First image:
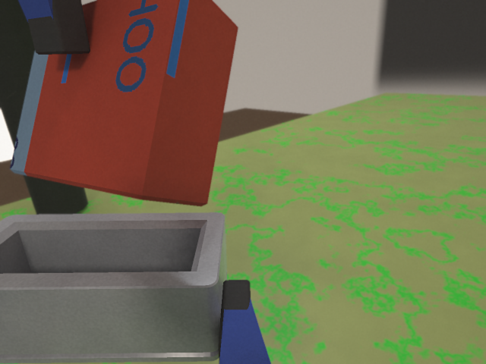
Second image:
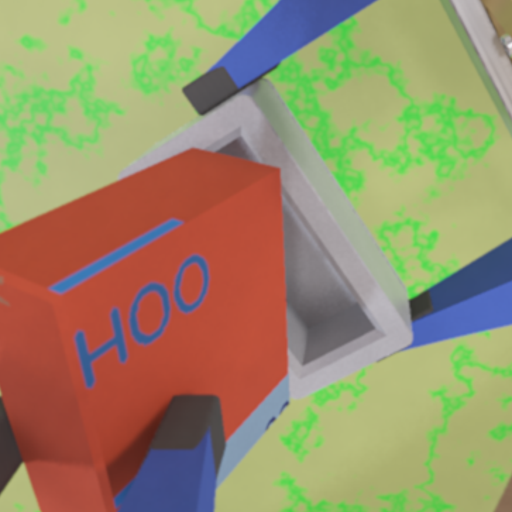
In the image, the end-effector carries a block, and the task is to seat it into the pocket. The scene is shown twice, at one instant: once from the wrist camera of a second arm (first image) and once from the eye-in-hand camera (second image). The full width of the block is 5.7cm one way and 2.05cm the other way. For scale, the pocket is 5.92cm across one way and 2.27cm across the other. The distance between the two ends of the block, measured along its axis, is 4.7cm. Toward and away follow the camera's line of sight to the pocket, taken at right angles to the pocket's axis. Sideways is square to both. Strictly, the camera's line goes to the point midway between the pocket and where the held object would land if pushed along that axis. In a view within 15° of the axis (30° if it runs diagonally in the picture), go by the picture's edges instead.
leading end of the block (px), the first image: (100, 188)
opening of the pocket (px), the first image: (93, 243)
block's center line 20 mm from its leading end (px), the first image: (114, 115)
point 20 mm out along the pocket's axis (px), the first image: (79, 178)
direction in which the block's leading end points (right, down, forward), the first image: [-0.17, 0.98, -0.06]
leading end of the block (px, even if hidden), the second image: (247, 281)
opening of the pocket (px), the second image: (272, 263)
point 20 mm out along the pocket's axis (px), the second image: (258, 307)
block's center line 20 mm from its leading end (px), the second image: (180, 335)
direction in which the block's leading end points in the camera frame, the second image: [0.46, -0.39, 0.80]
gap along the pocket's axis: 17 mm
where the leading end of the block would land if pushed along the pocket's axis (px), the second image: (261, 246)
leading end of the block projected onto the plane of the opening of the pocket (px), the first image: (110, 243)
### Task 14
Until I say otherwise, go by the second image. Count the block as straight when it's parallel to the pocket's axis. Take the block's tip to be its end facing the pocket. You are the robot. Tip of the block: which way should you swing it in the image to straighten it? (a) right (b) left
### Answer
b
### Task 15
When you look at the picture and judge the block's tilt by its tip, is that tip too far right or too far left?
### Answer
The tip is too far right.
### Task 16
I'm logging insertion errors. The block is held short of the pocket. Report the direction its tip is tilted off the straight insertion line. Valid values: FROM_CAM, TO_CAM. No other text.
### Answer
TO_CAM
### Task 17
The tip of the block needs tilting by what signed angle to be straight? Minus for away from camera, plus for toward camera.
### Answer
-14°
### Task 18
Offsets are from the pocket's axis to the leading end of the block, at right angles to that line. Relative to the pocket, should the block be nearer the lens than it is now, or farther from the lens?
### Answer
Farther
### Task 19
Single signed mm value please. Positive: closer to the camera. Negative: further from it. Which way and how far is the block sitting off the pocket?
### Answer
3
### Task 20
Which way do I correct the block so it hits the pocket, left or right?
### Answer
right
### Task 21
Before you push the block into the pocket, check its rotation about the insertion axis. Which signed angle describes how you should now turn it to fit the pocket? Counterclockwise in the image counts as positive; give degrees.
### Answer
+34°
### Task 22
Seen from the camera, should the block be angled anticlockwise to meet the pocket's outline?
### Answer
Yes
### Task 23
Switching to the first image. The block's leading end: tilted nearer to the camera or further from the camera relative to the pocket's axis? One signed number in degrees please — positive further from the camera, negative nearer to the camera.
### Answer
-18
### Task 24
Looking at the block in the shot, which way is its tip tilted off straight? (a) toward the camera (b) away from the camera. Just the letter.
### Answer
a
